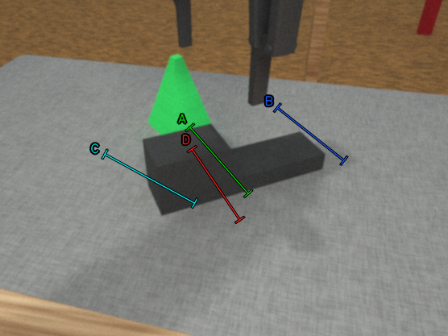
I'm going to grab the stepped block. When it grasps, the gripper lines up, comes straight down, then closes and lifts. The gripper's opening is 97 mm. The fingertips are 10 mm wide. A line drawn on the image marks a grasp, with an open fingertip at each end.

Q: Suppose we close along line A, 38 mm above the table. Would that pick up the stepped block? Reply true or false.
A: true
